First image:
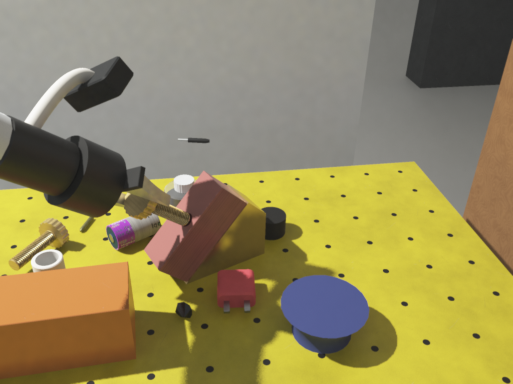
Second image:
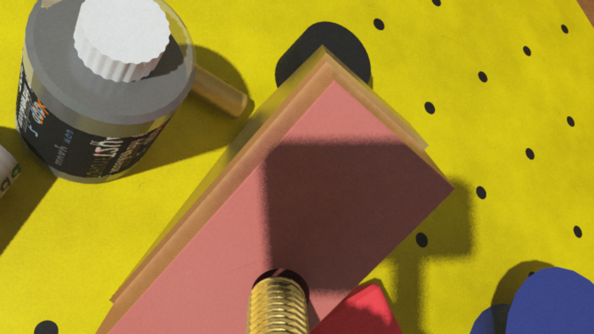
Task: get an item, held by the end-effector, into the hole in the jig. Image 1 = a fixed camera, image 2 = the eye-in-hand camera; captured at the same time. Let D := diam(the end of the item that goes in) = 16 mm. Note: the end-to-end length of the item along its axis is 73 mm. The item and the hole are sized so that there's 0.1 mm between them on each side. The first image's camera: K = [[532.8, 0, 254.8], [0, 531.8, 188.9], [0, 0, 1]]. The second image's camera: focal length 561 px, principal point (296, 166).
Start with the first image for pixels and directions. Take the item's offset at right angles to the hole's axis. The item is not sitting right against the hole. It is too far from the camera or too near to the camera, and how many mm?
Too far from the camera, by 1 mm.

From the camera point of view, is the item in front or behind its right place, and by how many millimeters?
Behind, 1 mm

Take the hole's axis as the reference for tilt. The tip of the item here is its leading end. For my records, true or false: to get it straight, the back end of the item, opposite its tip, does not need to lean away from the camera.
False

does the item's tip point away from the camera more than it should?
yes

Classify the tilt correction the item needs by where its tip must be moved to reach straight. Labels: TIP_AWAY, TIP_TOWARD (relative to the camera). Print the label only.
TIP_TOWARD

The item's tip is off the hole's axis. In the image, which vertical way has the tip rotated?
Up
